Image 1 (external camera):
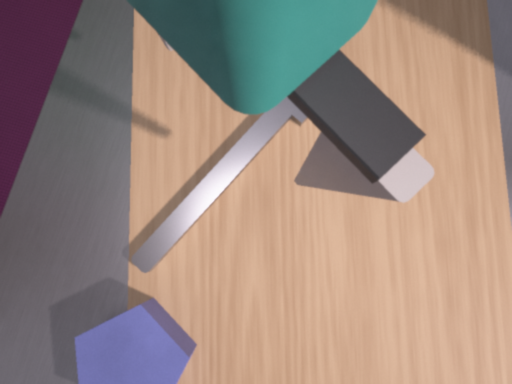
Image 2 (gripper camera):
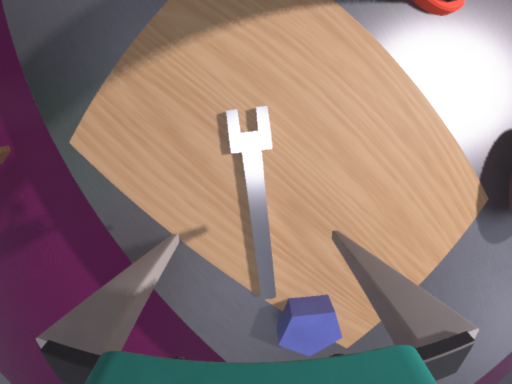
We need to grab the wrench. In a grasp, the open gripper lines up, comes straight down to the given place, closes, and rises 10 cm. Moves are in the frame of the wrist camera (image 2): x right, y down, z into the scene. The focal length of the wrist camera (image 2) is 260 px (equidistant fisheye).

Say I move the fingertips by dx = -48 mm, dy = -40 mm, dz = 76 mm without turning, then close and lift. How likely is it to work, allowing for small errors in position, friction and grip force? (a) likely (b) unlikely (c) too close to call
b

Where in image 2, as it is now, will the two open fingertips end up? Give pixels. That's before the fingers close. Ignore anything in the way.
(153, 179) and (253, 176)
